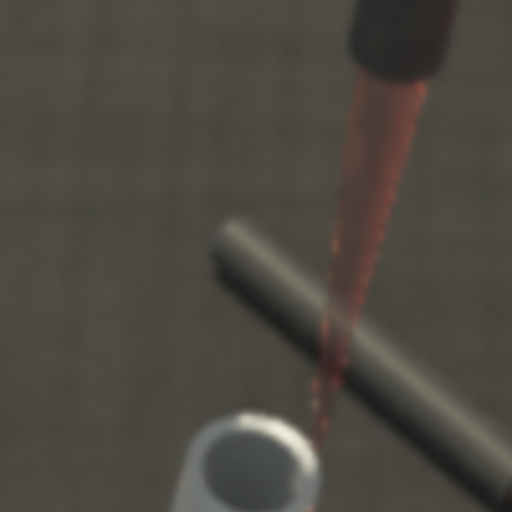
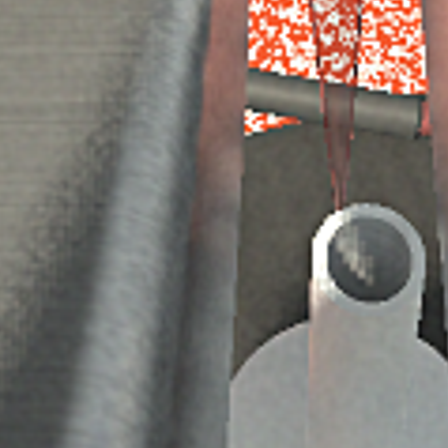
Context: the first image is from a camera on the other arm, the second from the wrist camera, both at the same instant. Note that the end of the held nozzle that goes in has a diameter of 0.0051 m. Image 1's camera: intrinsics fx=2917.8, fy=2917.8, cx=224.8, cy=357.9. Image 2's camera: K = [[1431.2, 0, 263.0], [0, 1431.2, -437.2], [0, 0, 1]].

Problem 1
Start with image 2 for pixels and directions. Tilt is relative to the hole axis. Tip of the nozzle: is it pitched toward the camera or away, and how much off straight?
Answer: Away, 4°
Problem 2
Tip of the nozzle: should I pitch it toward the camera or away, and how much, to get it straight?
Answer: Toward, 4°
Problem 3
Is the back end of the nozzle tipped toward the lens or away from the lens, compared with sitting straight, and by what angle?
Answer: Toward the lens, 4°
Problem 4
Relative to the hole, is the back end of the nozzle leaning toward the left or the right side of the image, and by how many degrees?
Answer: Toward the left side, 2 degrees
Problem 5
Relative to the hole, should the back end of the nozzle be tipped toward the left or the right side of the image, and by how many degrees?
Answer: Toward the right side, 2 degrees
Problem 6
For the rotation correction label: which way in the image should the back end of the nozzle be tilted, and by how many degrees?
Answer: Right, 2°
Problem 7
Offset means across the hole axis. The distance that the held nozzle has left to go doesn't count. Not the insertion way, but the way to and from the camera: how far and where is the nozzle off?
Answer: 4 mm too far from the camera
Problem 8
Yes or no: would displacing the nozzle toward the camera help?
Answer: Yes
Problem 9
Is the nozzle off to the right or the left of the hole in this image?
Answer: The left
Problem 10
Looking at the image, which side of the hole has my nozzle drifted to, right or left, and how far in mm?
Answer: Left, 3 mm
